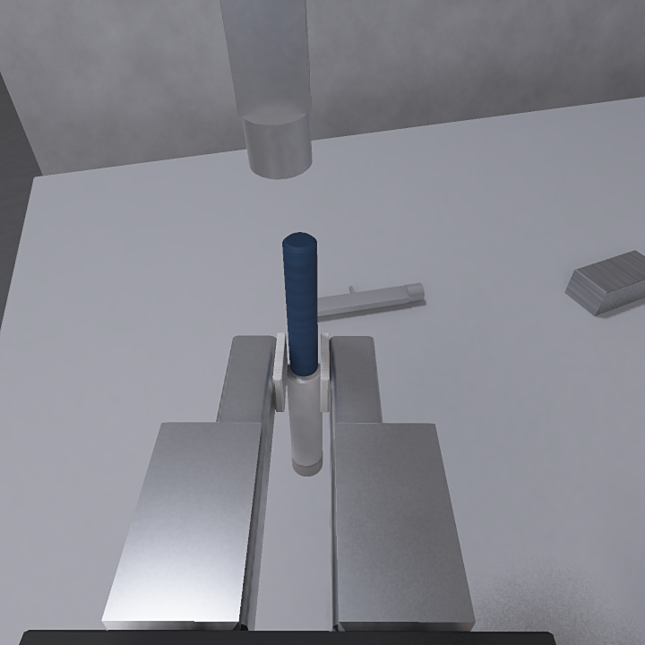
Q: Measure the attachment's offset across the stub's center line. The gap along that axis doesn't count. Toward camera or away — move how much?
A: 1 mm toward the camera.

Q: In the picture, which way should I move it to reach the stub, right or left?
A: right

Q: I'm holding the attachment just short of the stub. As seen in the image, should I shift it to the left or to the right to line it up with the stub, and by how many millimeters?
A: To the right, 3 mm

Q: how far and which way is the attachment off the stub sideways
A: 3 mm left

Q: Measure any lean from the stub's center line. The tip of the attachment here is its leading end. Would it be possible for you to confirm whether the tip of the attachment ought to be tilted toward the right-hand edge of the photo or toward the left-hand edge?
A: It ought to be tilted toward the left-hand edge.

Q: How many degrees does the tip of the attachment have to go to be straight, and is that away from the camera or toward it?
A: 4.1°, toward the camera
